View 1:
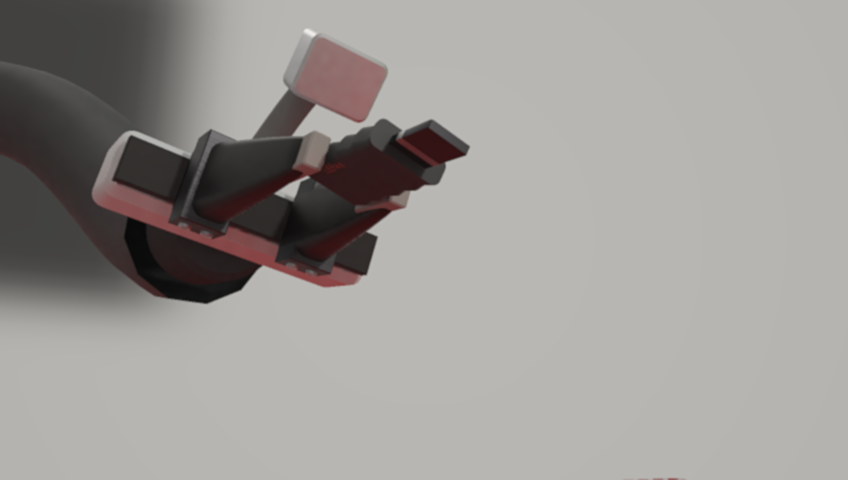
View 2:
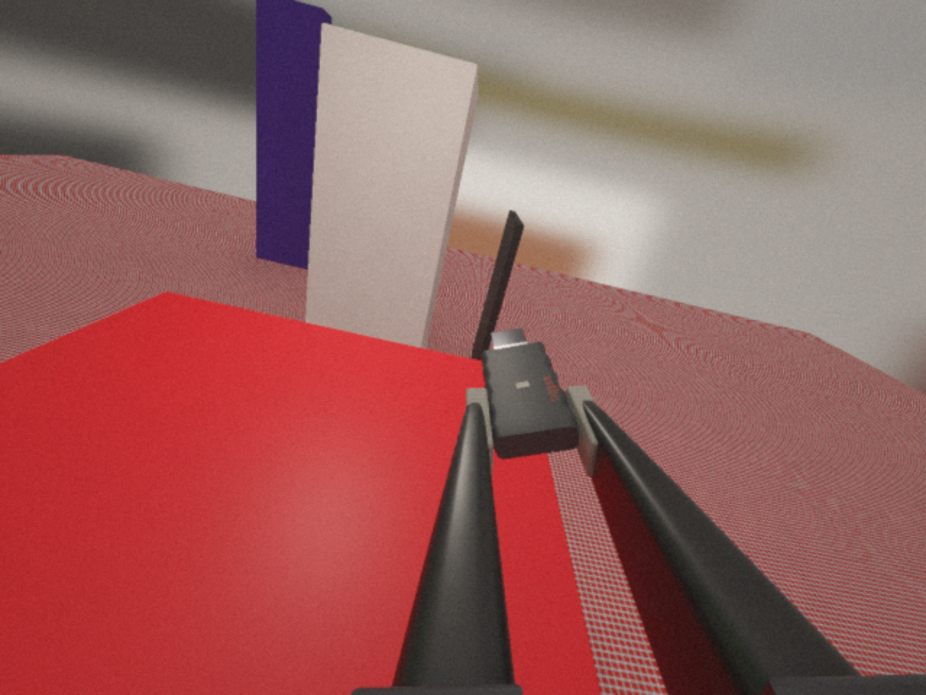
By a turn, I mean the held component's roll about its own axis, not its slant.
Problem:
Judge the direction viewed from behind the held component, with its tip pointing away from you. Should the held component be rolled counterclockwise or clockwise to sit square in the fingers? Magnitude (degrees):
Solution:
Clockwise, 9°

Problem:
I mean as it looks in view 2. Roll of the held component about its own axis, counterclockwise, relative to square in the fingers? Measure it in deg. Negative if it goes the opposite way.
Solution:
9
